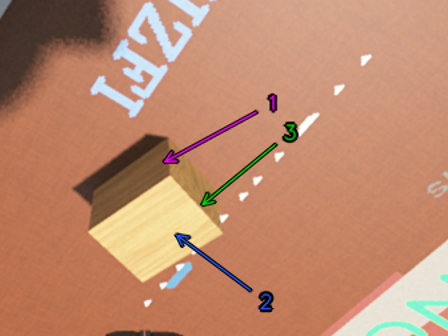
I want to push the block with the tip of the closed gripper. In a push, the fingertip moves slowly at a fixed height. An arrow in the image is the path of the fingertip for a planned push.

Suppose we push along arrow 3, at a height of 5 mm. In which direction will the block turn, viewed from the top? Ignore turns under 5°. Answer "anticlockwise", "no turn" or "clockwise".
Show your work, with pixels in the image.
The push goes from (275, 144) to (202, 204).
In the image, it goes mostly left.
The center of mass is at (155, 211). Projected to the push's height, it's at (155, 199).
The push's line passes below the center of mass.
Pushing left, below the center of mass, turns it clockwise.
Answer: clockwise
